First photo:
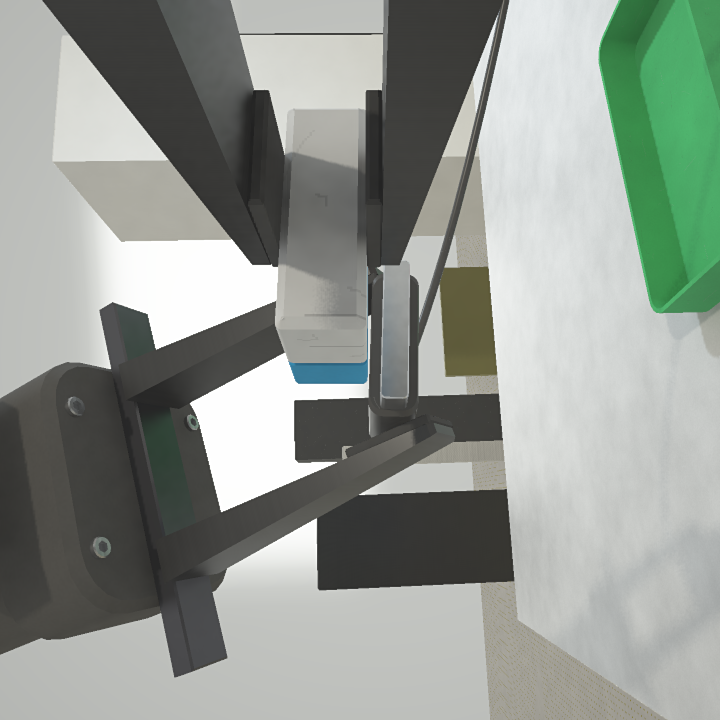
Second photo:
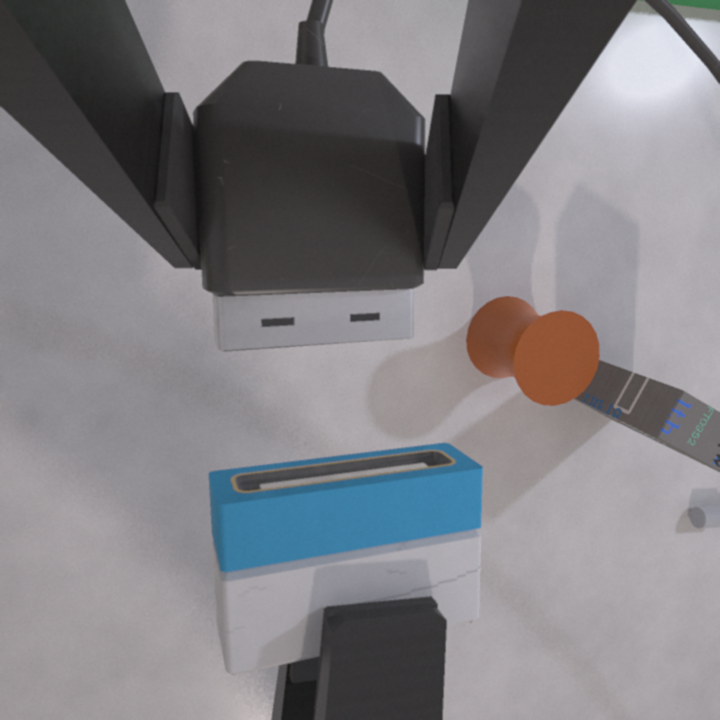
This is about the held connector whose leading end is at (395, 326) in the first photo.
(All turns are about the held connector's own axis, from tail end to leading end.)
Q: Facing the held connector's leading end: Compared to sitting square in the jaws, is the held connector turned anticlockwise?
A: no
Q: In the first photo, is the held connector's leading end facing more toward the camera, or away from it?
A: toward
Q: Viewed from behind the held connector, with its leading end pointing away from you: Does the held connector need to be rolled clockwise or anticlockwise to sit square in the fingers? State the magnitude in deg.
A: clockwise, 20 degrees
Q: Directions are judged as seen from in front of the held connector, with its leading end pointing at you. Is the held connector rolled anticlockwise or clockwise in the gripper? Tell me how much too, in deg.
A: clockwise, 20 degrees
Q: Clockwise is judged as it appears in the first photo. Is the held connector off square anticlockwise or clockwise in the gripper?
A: clockwise
